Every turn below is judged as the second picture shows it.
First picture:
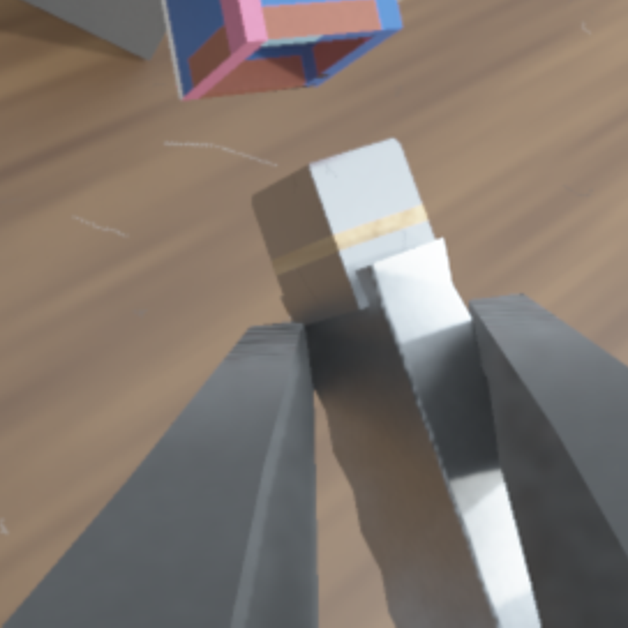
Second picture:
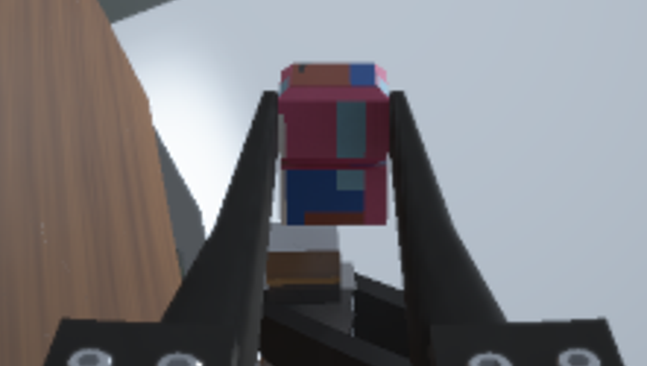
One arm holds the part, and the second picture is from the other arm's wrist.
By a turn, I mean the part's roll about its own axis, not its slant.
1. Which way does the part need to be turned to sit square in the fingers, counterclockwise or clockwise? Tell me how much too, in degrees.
clockwise, 29°
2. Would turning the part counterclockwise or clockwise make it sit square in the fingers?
clockwise
